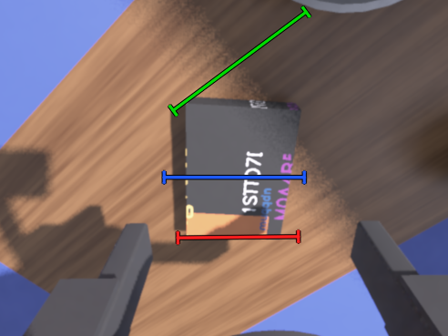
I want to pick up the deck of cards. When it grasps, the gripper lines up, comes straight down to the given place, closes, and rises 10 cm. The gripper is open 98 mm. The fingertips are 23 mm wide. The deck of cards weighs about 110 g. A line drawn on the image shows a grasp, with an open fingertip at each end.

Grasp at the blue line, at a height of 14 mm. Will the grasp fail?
No.
